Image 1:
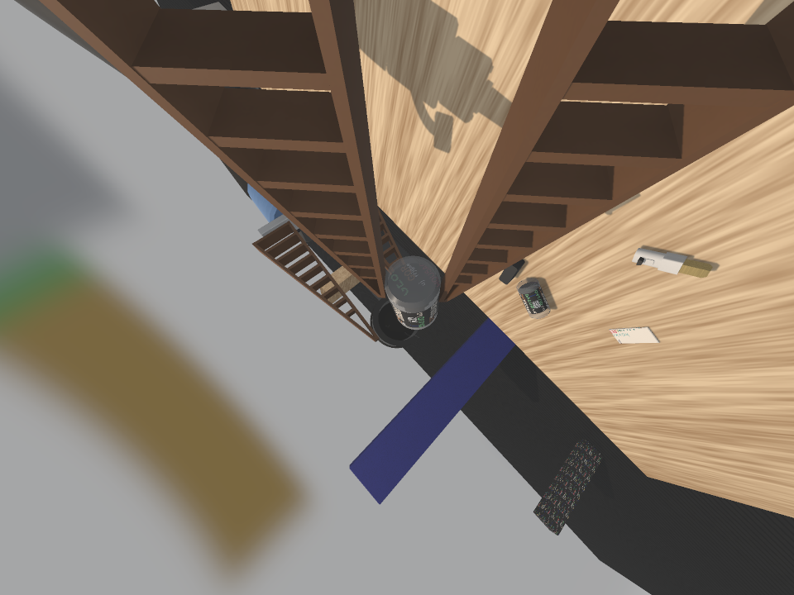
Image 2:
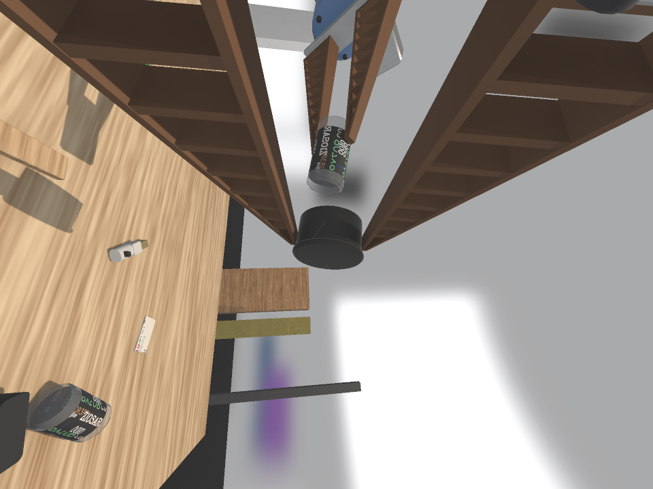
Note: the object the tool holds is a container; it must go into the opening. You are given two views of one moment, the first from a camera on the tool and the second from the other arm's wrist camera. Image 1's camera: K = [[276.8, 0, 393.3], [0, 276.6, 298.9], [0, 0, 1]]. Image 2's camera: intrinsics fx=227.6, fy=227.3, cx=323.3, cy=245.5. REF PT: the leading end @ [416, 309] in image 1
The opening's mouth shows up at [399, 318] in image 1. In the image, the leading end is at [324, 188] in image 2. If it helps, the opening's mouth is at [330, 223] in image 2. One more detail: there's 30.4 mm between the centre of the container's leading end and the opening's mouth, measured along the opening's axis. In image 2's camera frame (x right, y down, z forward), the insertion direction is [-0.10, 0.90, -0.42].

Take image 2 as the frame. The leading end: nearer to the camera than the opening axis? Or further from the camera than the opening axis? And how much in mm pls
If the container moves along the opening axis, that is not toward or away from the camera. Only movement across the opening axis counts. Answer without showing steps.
Further, 2.4 mm
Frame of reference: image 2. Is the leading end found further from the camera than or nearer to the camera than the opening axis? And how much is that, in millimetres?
Further, 2.4 mm
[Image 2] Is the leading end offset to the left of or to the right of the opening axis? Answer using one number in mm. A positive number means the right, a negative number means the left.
-7.2
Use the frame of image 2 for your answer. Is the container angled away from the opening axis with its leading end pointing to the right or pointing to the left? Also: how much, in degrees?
Left, 4.2°
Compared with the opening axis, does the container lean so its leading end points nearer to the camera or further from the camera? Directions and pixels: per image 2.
Further
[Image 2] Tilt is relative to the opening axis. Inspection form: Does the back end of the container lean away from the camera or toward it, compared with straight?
The back end leans 14.3° toward the camera.
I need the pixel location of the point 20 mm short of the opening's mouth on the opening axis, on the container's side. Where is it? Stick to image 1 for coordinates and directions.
[403, 315]
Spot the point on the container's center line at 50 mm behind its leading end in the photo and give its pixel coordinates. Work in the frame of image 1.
[411, 280]
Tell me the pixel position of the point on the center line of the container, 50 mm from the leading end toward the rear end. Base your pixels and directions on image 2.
[335, 128]
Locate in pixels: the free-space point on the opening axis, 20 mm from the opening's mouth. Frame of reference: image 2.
[333, 198]
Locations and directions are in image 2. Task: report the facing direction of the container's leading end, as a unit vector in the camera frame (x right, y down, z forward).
[-0.18, 0.97, -0.18]
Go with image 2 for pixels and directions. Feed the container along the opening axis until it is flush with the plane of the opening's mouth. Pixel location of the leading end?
[319, 224]
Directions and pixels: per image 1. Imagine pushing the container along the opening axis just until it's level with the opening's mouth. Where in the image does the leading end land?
[409, 315]
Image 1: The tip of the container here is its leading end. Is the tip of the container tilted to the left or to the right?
The tip is tilted to the right.
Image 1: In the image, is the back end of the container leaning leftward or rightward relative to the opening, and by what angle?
Leftward, 12.1°
